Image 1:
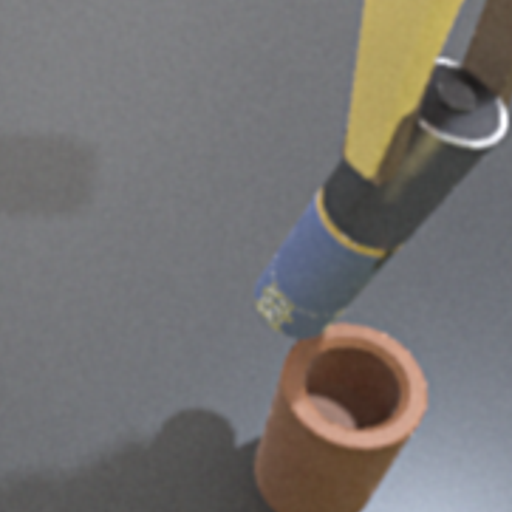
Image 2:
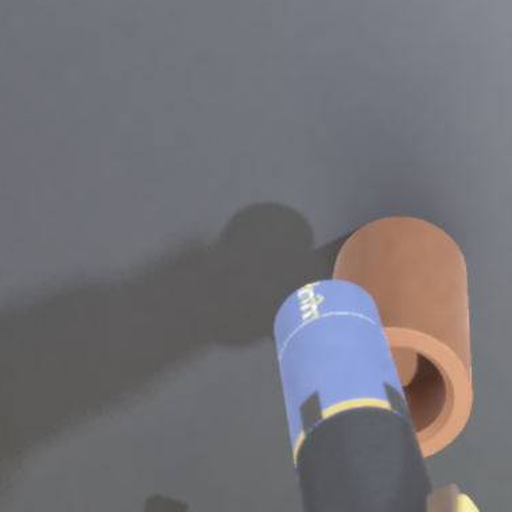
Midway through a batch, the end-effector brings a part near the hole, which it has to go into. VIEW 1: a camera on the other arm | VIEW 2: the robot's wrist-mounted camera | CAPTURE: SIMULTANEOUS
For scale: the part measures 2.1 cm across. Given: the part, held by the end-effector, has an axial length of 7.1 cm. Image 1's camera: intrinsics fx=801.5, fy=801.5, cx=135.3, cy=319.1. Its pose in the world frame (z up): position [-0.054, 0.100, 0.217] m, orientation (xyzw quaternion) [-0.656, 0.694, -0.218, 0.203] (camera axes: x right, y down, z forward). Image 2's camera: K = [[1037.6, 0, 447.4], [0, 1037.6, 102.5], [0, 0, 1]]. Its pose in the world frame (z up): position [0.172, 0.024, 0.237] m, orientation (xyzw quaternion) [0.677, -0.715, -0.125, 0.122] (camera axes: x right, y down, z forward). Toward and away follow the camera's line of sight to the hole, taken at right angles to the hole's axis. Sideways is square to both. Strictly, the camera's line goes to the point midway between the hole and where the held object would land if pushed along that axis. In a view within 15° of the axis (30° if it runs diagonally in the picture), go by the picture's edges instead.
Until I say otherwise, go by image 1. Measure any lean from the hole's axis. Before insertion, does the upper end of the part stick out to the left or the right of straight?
right
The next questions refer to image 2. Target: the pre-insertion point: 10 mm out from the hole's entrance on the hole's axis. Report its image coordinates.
x=389, y=428
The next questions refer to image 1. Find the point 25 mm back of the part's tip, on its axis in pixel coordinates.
x=338, y=245
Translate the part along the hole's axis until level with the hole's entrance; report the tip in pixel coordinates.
x=291, y=311
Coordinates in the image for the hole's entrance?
x=354, y=382
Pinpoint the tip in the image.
x=293, y=302
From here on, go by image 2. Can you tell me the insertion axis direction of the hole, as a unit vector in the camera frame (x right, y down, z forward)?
[-0.01, -0.34, 0.94]
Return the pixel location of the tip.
x=326, y=322
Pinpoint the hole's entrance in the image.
x=391, y=398
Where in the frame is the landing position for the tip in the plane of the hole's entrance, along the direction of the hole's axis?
x=328, y=313
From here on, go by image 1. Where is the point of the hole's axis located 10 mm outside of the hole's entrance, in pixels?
x=364, y=360
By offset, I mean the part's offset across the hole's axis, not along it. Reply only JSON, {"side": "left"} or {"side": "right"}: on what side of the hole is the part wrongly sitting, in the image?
{"side": "left"}
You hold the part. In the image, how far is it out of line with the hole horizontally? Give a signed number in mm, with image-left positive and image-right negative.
+19.9 mm
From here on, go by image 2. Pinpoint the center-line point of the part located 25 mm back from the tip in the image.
x=345, y=404
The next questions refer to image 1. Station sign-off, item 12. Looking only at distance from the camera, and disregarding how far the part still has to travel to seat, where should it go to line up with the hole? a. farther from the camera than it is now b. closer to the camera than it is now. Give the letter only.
b
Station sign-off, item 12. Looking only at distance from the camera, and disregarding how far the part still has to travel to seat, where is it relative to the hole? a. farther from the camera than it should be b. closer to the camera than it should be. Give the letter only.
a
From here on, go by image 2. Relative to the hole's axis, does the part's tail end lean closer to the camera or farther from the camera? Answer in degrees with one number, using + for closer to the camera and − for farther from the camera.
-2
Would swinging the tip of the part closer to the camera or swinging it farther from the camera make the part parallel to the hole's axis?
farther
